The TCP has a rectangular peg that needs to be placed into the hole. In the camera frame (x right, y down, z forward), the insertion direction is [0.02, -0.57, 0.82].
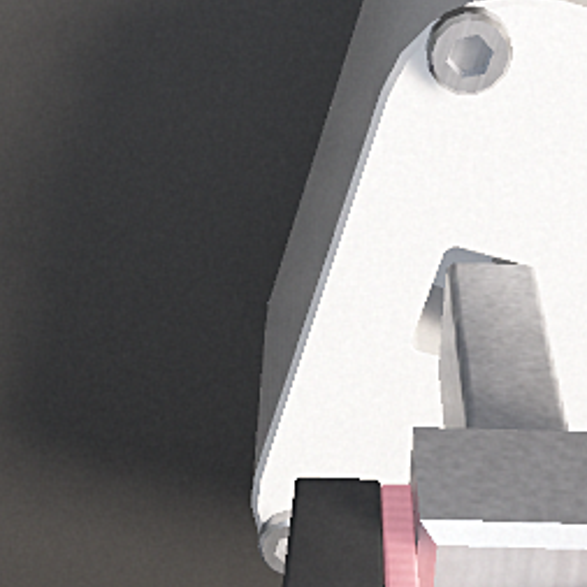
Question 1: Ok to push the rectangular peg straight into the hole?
No. Roll the rectangular peg 14° clockwise, as seen from its rear end. Move the rectangular peg 1 mm to the left and 9 mm away from the viewer. Then push it straight in.

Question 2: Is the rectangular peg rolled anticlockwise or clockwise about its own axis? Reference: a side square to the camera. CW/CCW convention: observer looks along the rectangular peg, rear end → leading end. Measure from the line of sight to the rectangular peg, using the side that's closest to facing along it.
clockwise
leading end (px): (486, 323)
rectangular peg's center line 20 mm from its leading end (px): (508, 469)
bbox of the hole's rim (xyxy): [407, 245, 529, 370]
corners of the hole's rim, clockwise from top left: (446, 245), (529, 267), (487, 370), (407, 349)
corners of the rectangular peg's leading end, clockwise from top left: (446, 262), (537, 265), (523, 381), (437, 378)
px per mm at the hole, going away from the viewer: 9.9
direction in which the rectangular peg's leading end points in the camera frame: [0.02, -0.56, 0.83]
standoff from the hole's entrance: 18 mm
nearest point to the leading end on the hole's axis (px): (480, 423)
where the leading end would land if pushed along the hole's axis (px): (471, 215)
